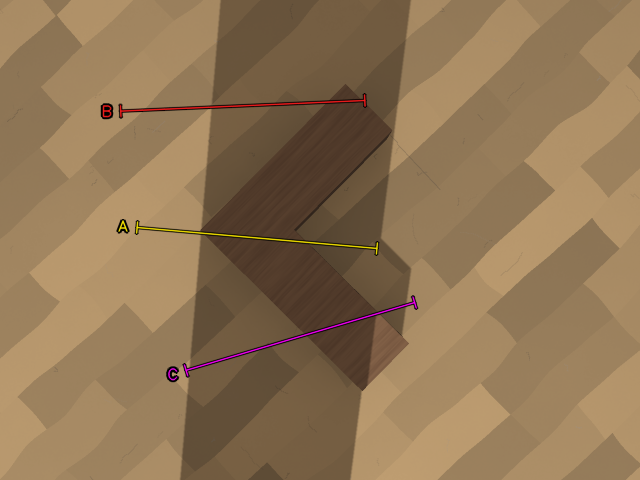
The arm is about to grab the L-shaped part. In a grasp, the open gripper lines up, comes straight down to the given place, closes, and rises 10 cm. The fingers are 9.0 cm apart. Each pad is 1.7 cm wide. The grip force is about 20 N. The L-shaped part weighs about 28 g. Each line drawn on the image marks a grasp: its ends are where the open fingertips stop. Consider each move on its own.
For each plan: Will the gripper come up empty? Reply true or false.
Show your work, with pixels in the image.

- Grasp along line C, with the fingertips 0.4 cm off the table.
Open fingertips: (186, 370) and (414, 302)
Way in: clear.
The fingers overlap it by 1.0 cm from their tips.
Width at the pads: 2.8 cm
Once gripped, the pads press on it head-on.
Weight: about 28 g
Center of mass: (310, 237), 3.5 cm horizontally from the middle of where it's gripped
The pads can hold that.
Answer: false

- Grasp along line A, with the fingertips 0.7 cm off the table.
Open fingertips: (137, 227) and (376, 248)
Way in: clear.
The fingers overlap it by 0.8 cm from their tips.
Width at the pads: 4.6 cm
Once gripped, the pads press on it about 20° from head-on.
Weight: about 28 g
Center of mass: (310, 237), 1.6 cm horizontally from the middle of where it's gripped
The pads can hold that.
Answer: false
